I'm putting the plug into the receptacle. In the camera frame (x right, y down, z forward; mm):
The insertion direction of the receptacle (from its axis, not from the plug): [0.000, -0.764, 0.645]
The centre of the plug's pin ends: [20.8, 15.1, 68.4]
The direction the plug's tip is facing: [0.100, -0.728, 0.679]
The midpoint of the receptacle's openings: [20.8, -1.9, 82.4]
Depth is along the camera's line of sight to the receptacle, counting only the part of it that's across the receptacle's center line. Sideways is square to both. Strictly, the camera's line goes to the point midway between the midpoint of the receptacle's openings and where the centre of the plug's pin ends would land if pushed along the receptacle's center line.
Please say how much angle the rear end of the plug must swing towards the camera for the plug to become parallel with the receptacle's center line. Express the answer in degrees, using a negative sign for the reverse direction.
-5

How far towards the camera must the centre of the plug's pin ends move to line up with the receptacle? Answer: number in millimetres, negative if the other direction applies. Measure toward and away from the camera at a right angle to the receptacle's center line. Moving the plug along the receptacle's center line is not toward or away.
0.2

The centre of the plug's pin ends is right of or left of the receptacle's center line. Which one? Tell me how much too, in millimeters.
Left, 0.1 mm

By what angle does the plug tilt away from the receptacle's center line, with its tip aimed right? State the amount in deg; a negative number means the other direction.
5
